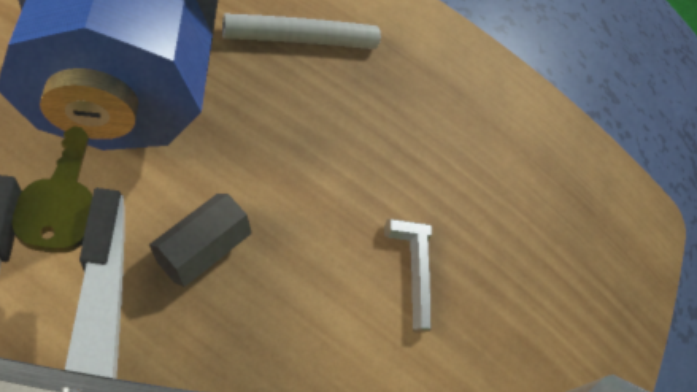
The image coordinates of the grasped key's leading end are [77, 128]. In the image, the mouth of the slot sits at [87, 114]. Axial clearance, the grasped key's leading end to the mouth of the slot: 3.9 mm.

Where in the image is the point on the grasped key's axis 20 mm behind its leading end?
[62, 180]
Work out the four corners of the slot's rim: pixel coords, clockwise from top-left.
[72, 109], [100, 113], [101, 118], [74, 115]
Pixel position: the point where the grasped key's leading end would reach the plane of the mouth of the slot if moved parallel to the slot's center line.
[80, 118]
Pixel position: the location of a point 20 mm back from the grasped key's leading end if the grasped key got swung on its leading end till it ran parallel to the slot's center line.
[63, 186]
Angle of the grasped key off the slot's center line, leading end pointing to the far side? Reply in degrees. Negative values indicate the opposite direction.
8.6
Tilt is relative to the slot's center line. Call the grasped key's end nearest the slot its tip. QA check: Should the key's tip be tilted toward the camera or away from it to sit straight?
The tip should be tilted 8.6° toward the camera.
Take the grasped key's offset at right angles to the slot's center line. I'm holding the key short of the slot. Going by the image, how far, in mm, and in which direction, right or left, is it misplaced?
1.7 mm, left
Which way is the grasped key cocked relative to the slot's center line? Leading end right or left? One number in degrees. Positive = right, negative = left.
1.4
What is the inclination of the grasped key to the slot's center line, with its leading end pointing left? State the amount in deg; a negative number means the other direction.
-1.4
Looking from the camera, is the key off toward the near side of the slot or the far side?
Far side
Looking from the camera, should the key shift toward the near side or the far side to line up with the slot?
Near side
